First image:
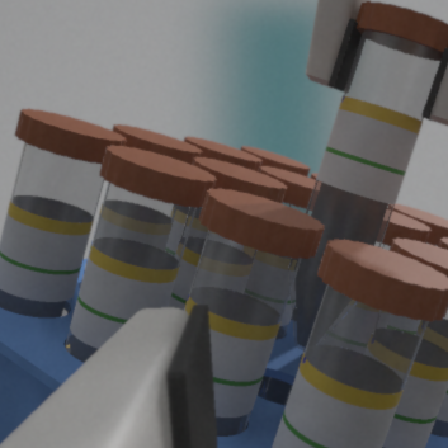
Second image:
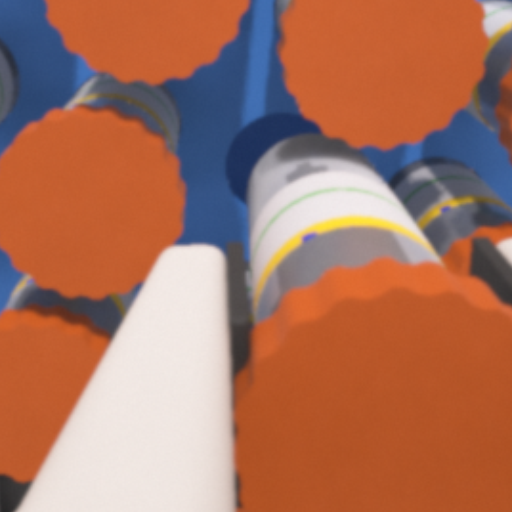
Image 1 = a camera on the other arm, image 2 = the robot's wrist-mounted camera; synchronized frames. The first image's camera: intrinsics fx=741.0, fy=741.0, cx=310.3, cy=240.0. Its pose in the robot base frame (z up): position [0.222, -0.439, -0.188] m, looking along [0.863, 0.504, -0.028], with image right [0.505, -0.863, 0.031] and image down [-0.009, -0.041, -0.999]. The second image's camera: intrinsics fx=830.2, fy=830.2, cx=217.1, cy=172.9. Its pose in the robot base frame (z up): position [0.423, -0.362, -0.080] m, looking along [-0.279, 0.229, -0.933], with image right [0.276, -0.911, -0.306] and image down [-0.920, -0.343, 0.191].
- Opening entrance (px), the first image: (277, 386)
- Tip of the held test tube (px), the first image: (304, 348)
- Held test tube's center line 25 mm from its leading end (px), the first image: (334, 257)
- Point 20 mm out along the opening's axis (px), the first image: (301, 315)
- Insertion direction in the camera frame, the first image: [-0.31, 0.93, 0.19]
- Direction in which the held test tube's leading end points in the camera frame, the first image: [-0.30, 0.94, 0.14]
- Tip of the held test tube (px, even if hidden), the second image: (303, 169)
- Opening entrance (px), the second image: (281, 167)
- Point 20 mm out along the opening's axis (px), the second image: (290, 201)
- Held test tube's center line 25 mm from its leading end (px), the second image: (317, 211)
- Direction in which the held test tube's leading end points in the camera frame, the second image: [0.01, -0.25, 0.97]
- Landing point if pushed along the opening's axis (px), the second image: (297, 152)
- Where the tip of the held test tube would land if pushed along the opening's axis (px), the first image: (291, 387)
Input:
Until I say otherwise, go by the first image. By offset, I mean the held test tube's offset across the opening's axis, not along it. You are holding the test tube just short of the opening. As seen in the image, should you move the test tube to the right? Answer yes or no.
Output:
No
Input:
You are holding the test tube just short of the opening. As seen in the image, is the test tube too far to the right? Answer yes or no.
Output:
Yes
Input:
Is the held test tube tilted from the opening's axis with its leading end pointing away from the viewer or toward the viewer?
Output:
Toward
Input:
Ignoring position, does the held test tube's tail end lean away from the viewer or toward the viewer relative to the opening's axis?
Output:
Away
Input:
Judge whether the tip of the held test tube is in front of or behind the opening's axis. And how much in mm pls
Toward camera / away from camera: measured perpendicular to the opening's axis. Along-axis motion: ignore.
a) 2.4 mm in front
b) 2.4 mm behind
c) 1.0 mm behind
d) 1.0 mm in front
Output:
b
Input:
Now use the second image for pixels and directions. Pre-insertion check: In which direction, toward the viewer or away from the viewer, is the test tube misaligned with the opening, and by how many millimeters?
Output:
Toward the viewer, 1.9 mm
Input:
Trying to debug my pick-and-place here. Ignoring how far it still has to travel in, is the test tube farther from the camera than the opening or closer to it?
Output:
Closer
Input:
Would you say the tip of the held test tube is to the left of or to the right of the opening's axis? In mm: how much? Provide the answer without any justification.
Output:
3.7 mm right
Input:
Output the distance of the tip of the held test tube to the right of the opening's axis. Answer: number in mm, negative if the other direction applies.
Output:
3.7
